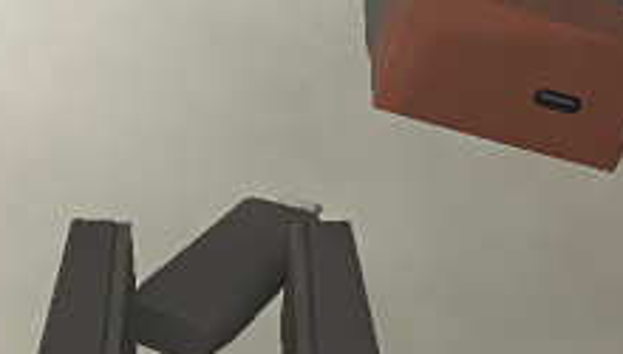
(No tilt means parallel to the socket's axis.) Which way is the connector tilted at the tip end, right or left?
Right
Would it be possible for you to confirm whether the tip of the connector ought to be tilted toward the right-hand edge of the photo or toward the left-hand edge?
It ought to be tilted toward the left-hand edge.
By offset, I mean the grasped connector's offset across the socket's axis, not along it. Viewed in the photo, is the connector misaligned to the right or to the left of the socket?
Left
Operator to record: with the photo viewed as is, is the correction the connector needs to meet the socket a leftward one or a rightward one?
Rightward
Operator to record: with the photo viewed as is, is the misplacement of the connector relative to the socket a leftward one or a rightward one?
Leftward
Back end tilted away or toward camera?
toward
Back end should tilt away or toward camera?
away
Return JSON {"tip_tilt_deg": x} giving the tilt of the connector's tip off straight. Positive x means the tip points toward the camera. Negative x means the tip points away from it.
{"tip_tilt_deg": -10.7}
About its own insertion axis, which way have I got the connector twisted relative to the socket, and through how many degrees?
Counterclockwise, through 15.5 degrees.
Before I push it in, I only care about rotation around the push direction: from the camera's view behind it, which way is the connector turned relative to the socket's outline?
Counterclockwise
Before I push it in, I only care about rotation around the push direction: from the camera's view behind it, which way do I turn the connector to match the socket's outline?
Clockwise
